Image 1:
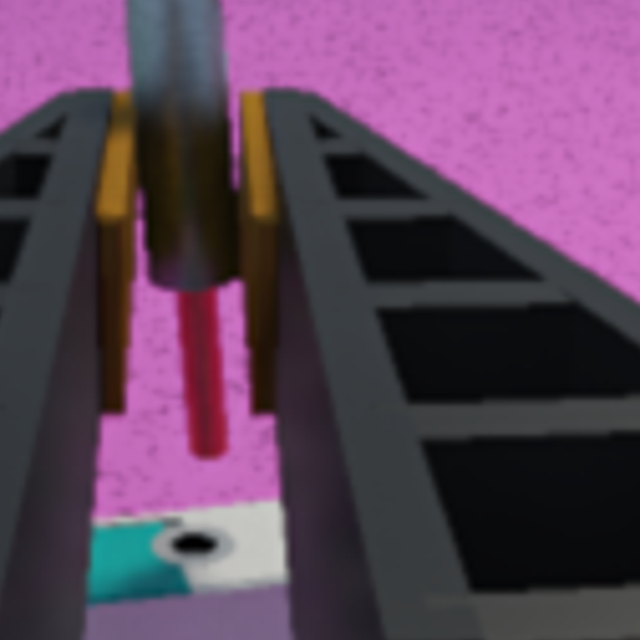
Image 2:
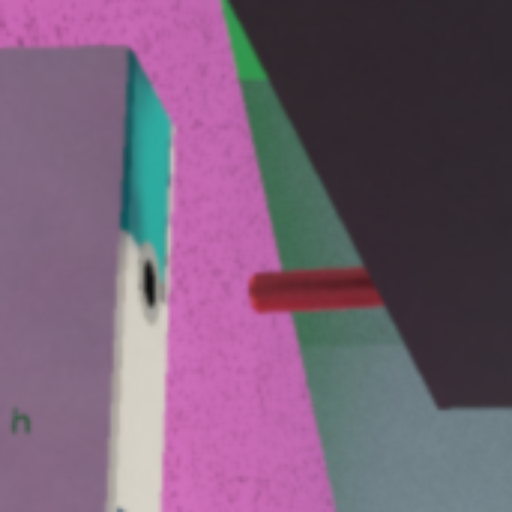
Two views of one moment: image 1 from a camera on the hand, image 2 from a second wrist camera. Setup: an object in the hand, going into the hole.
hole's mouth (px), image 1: (194, 544)
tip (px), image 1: (209, 455)
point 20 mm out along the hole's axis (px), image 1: (194, 357)
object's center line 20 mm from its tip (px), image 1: (193, 255)
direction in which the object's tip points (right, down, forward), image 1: [0.08, 0.99, 0.13]
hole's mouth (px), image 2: (149, 283)
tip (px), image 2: (250, 293)
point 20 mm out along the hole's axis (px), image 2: (356, 279)
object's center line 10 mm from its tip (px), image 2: (354, 287)
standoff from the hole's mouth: 9.8 mm
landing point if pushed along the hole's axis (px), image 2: (147, 295)
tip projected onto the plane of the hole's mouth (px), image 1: (209, 545)

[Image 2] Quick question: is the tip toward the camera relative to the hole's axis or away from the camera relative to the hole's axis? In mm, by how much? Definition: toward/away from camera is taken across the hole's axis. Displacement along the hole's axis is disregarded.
0.9 mm toward

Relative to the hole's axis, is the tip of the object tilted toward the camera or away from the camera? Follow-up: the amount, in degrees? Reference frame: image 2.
5° toward
